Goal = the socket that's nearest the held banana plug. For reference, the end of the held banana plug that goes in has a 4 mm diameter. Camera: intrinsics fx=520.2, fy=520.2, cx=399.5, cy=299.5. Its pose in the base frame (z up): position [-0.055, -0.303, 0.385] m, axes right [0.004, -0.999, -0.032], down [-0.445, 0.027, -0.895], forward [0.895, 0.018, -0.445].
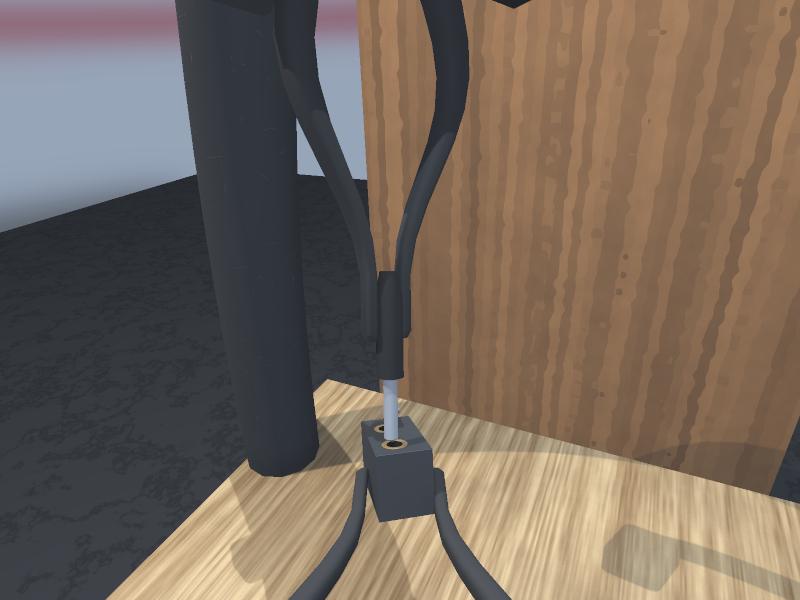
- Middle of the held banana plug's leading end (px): (391, 439)
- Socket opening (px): (394, 444)
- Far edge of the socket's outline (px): (394, 441)
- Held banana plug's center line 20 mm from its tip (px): (390, 369)
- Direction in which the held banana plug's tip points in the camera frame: [0.02, 1.00, 0.09]
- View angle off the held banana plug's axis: 70°
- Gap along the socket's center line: 2.2 mm
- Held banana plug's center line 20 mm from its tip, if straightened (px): (387, 370)
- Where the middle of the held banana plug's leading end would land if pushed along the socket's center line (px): (391, 447)

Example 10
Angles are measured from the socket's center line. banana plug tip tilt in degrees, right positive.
-2

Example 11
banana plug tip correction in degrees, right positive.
2

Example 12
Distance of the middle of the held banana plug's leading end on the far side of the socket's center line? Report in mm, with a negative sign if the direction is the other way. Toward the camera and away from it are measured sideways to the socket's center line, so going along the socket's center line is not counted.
-2.0

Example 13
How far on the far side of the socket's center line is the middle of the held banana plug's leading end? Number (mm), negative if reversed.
-2.0

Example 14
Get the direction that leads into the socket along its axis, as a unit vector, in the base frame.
[-0.35, -0.02, -0.94]

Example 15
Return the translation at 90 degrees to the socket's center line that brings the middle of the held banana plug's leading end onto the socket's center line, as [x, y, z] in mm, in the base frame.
[1.9, -0.8, -0.7]

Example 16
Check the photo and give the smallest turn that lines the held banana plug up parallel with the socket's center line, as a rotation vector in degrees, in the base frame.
[-2, -1, 1]
